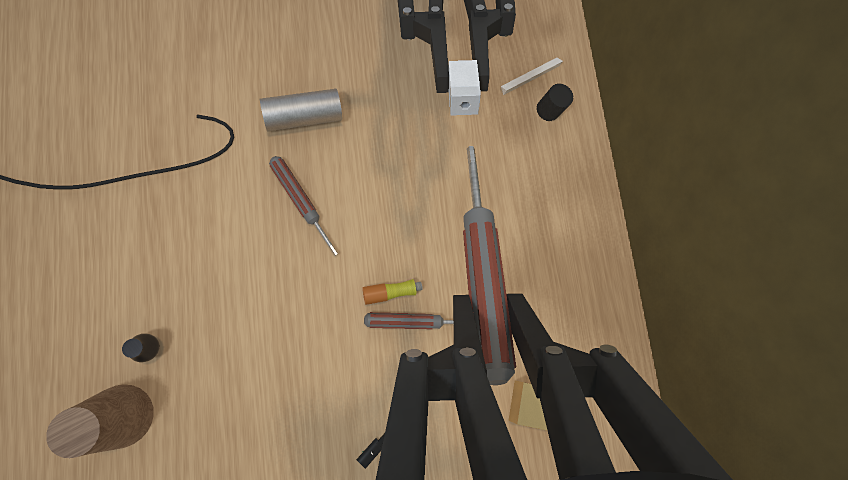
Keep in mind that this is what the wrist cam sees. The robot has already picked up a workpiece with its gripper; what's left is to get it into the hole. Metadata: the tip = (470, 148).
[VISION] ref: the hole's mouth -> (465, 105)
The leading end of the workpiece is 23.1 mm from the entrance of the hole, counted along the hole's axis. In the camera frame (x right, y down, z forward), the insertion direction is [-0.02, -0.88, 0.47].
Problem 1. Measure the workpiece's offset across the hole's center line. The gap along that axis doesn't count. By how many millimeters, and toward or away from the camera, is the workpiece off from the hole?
3.7 mm away from the camera.
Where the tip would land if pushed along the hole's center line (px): (467, 111)
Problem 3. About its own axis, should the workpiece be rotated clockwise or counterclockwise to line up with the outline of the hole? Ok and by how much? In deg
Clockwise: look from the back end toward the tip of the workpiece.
Hard to tell from this view: probably between 2° clockwise and 39° counterclockwise. I'd look again from closer, or from another side.
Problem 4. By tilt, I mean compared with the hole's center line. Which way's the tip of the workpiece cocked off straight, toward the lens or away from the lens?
Away
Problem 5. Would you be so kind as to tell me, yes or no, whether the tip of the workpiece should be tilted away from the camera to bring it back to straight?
No
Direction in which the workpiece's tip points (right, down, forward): [-0.03, -0.85, 0.53]
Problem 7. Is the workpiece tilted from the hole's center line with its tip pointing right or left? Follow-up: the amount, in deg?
Left, 1°
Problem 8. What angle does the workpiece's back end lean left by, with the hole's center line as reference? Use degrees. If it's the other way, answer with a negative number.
-1
